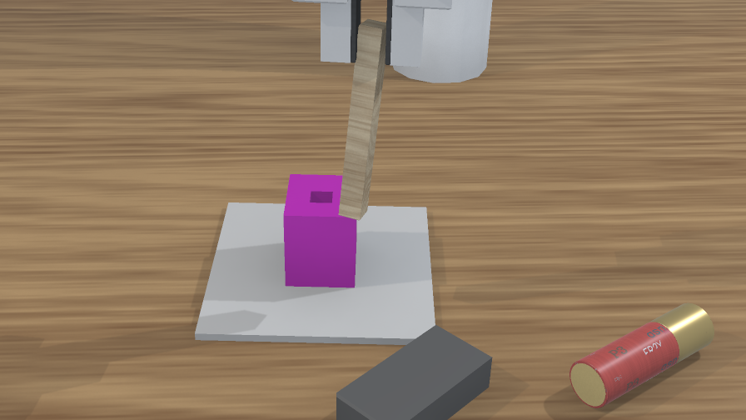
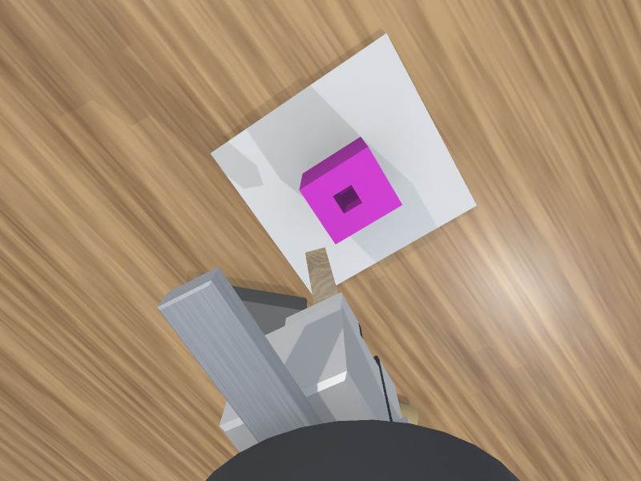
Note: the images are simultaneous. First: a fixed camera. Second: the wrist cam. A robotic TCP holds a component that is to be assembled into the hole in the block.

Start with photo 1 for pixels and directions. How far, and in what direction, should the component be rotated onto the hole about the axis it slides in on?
19 degrees counterclockwise
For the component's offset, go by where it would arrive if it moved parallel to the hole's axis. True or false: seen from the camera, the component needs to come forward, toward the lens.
False
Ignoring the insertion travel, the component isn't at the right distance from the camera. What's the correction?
Move it farther from the camera.
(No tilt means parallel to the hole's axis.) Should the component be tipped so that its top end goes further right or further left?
left
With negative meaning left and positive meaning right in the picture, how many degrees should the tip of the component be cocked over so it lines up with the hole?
5°
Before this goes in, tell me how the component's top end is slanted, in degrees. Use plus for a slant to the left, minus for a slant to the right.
-5°
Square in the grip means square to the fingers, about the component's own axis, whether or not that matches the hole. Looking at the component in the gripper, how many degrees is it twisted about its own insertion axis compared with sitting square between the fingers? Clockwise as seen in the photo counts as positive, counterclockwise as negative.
14°
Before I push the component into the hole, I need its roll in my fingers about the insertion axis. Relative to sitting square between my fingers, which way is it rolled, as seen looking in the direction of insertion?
Clockwise
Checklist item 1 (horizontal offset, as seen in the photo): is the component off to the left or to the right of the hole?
Right
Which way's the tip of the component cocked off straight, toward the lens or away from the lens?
Toward
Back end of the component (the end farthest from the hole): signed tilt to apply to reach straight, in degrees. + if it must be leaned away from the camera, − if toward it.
-4°
